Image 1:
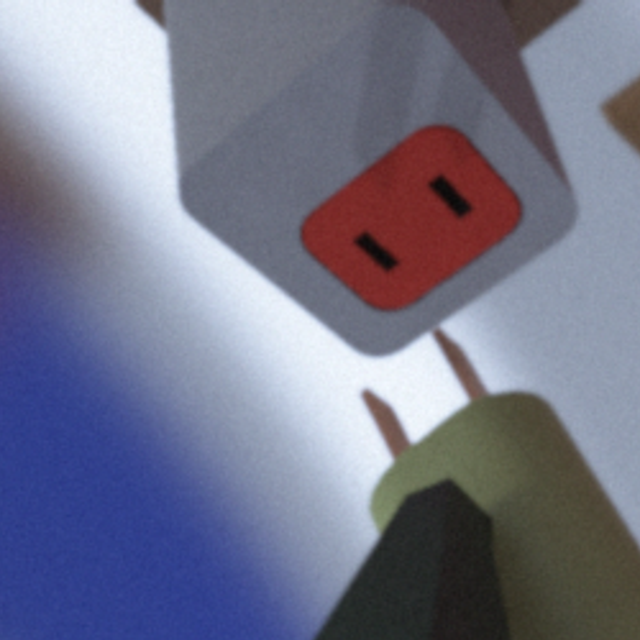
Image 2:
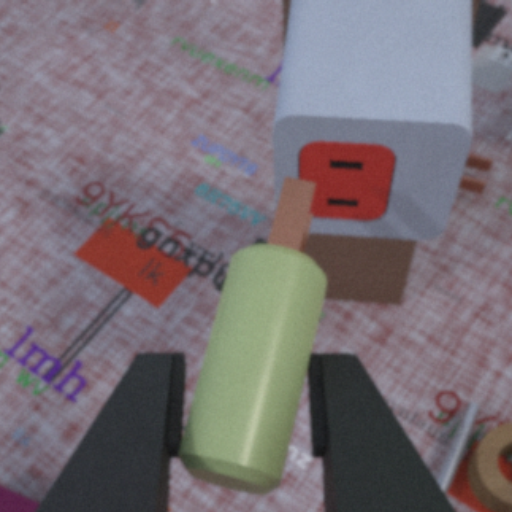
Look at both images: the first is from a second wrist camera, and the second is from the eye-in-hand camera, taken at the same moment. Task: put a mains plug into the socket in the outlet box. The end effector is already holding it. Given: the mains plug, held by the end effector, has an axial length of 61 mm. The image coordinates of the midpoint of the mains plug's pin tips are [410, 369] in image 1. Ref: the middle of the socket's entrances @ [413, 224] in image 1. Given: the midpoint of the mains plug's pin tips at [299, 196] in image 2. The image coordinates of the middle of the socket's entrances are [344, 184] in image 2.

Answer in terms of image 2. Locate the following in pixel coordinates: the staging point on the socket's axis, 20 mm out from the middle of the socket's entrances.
[338, 257]
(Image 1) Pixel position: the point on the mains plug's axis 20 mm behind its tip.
[467, 472]
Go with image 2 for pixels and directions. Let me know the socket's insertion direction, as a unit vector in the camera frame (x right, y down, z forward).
[0.12, -0.90, 0.42]
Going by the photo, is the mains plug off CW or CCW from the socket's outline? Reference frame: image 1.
It's off 3° CW.
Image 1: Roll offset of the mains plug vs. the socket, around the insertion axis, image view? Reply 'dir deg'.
cw 3
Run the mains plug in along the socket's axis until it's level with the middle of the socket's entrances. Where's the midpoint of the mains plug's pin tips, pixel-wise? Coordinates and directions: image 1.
[396, 306]
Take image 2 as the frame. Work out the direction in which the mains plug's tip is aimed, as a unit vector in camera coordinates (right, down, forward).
[0.24, -0.94, 0.24]
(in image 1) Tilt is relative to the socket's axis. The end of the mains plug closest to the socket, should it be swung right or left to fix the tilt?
It should be swung right.
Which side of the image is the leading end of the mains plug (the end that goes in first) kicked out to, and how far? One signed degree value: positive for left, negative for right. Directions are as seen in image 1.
12°
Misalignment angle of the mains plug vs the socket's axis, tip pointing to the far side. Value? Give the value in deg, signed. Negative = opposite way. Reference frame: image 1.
-2
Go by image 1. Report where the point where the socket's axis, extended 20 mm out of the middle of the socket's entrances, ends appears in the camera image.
[438, 326]
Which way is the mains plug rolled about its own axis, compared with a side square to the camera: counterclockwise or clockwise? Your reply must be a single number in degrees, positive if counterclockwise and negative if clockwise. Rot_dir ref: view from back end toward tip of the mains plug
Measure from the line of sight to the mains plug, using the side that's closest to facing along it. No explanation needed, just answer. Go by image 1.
15
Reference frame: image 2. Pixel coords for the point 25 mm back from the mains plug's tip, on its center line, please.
[271, 306]
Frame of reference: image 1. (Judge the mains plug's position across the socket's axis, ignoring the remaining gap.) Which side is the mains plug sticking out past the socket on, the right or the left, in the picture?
left
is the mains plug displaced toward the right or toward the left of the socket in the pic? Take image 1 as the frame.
toward the left
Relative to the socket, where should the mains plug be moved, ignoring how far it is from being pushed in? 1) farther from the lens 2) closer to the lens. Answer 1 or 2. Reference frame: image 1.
2
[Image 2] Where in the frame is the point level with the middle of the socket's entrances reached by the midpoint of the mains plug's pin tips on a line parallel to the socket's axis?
[305, 149]
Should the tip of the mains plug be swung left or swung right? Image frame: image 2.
It should be swung left.
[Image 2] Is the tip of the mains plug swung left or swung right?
It's swung right.
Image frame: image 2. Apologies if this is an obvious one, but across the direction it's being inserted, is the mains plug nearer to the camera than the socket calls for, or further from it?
nearer
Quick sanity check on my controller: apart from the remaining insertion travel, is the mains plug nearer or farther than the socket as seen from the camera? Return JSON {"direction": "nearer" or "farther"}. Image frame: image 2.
{"direction": "nearer"}
